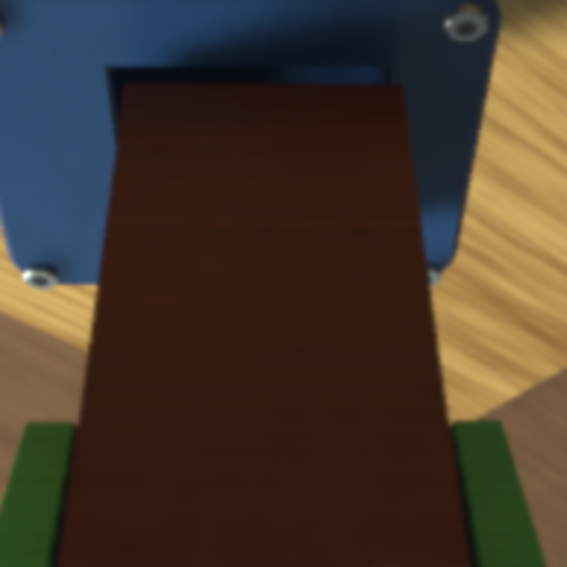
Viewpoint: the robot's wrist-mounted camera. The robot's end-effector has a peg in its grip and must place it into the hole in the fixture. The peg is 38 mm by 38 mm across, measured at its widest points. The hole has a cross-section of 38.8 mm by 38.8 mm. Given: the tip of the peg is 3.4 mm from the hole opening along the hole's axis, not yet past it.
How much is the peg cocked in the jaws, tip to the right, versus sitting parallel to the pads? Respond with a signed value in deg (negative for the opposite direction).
0

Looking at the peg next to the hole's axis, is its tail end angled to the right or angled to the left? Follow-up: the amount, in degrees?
0 degrees

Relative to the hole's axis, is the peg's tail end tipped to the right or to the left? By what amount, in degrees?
0 degrees

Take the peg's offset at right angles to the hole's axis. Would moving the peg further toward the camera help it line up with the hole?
No

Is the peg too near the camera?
Yes
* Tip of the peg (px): (263, 169)
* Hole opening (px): (249, 156)
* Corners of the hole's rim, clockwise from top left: (109, 69), (386, 68), (370, 230), (131, 231)
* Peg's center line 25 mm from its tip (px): (263, 332)
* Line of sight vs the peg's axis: 53 degrees
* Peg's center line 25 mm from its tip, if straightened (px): (264, 332)
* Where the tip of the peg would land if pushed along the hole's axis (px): (263, 150)
